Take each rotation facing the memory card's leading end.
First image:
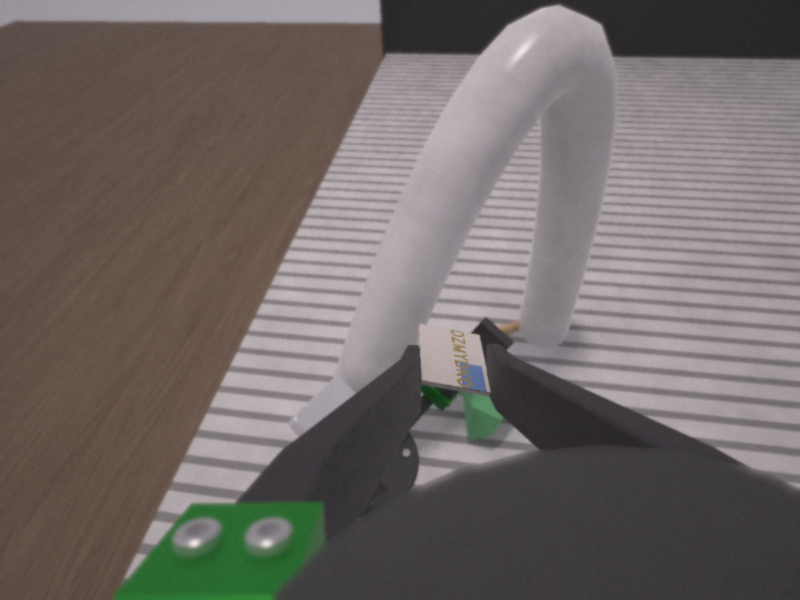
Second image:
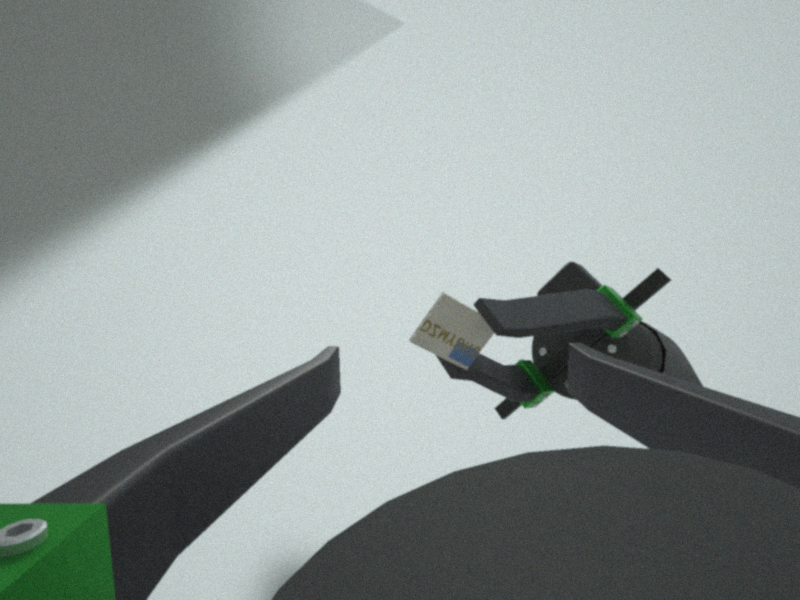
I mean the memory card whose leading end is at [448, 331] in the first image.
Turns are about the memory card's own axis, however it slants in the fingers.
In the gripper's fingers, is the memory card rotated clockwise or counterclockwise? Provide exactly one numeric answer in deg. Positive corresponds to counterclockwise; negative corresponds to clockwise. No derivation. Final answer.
14
